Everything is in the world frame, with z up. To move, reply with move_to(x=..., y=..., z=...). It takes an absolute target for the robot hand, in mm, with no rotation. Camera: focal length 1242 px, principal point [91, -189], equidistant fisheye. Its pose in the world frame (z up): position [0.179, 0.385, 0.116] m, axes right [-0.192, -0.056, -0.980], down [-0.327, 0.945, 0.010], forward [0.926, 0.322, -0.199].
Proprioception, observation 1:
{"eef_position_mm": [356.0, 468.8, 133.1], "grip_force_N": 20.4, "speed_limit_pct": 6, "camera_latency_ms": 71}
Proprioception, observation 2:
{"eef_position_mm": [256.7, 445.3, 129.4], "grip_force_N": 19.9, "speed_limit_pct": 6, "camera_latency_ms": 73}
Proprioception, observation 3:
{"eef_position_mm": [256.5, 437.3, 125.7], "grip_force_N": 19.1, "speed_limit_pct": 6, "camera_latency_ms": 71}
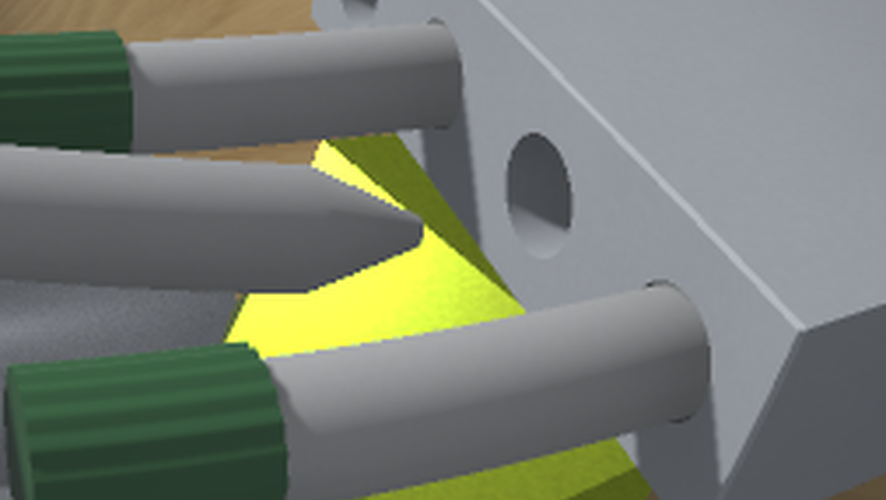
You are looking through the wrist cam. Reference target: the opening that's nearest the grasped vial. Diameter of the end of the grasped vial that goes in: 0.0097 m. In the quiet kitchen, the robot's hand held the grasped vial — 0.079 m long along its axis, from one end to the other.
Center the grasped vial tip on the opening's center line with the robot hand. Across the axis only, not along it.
move_to(x=258.1, y=436.8, z=125.7)
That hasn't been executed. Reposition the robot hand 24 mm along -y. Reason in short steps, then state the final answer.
Now at [256.5, 437.3, 125.7]
Move by [0.0, -24.0, 0.0]
x: 256.5 + 0.0 = 256.5
y: 437.3 - 24.0 = 413.3
z: 125.7 + 0.0 = 125.7
Answer: move_to(x=256.5, y=413.3, z=125.7)
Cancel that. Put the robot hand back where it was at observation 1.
move_to(x=356.0, y=468.8, z=133.1)
